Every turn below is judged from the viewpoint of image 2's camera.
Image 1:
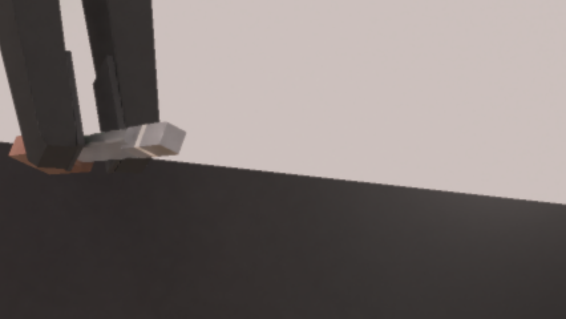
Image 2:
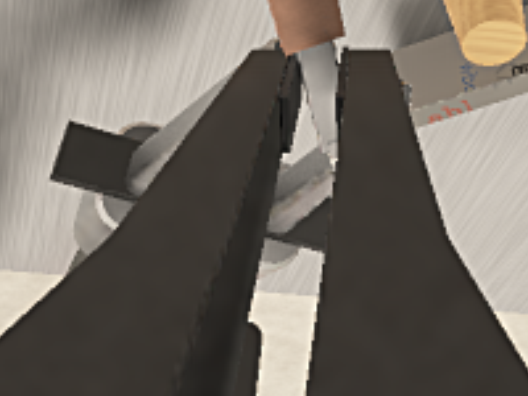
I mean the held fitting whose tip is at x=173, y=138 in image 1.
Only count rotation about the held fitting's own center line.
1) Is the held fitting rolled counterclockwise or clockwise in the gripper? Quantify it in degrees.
20° counterclockwise
